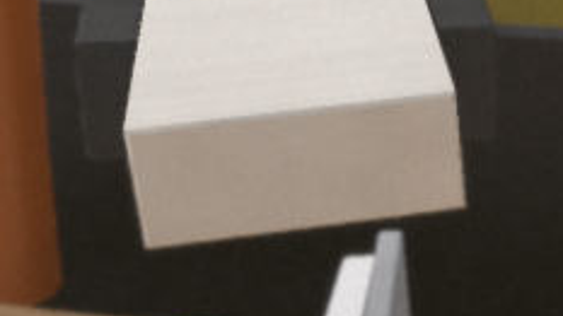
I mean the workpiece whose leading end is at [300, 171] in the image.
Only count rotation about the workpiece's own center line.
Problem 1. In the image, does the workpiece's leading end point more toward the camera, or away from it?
toward
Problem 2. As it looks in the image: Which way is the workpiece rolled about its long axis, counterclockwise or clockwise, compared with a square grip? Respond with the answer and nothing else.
counterclockwise
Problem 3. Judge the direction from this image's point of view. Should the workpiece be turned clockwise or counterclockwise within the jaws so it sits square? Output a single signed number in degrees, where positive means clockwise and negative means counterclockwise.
4
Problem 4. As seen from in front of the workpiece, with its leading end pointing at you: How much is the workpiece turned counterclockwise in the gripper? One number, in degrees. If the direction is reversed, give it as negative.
4
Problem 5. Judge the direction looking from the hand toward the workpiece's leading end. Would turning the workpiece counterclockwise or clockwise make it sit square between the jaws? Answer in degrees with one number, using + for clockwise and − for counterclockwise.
-4
